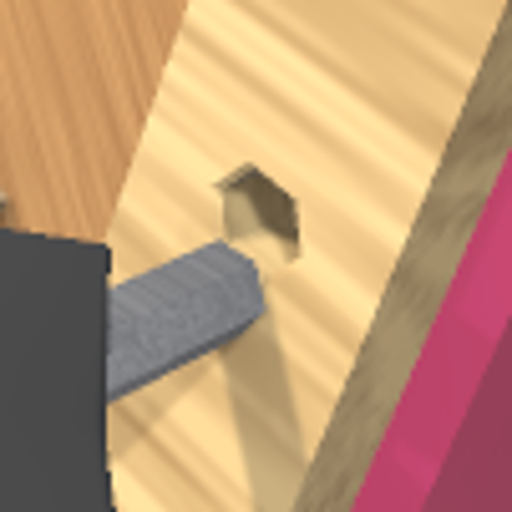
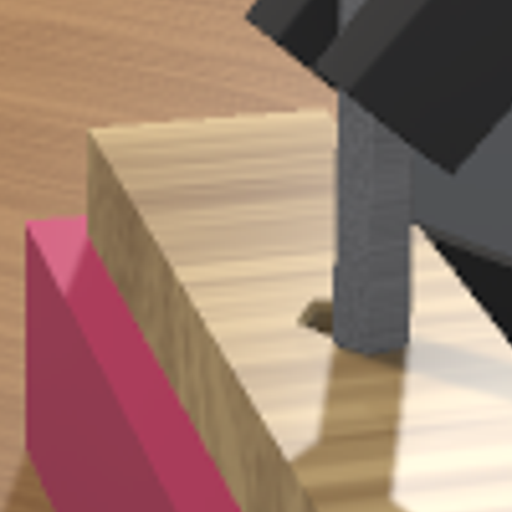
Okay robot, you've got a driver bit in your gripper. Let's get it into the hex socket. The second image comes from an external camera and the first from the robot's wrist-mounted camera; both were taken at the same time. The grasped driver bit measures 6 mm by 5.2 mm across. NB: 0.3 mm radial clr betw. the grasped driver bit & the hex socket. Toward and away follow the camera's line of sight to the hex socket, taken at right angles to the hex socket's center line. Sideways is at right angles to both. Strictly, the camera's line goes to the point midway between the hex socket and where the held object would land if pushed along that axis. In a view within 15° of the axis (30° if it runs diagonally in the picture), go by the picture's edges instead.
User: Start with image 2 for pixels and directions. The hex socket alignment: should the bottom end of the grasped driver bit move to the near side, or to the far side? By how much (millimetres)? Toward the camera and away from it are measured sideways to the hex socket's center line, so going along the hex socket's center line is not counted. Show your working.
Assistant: Image 2: tip at (371, 340), hex socket at (351, 317)
Image 1: tip at (233, 285), hex socket at (255, 225)
Let g be the gap along the axis, d the offset away from image 2's camera, and s the offset to the right in image 2
s ≈ 1.5 mm
In image 2 it looks -1.6 mm out along the axis: 0.92 g + 0.4 d = -1.6
In image 1 it looks 2.7 mm out along the axis: 0.68 g - 0.7 d - 0.24 s = 2.7
Solving: g = 0.1 mm, d = -4.3 mm
=> 4.3 mm to the far side
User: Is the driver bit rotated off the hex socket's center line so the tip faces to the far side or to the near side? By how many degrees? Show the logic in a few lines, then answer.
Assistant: If it were straight, the driver bit would be seen about 66° from end-on
It's seen about 66° from end-on
Its rear end leans 66 - 66 = 0°
=> 0°
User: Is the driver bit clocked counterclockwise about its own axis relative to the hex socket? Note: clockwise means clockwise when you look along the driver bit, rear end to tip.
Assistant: yes
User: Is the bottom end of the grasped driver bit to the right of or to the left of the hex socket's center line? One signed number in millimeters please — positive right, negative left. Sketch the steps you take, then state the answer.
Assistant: Tip at (371, 340), hex socket at (351, 317)
Gap along the axis ≈ 0.2 mm
Pushed straight in, it lands at (371, 342)
Its miss has a component of 21.0 px right
Scale that way ≈ 14.4 px/mm
Offset = 21.0 / 14.4 = 1.5 mm
=> 1.5
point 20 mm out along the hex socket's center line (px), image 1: (22, 329)
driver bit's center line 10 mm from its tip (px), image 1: (125, 337)
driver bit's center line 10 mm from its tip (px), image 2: (374, 205)
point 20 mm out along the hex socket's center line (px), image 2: (357, 48)
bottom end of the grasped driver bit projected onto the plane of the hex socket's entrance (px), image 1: (234, 284)
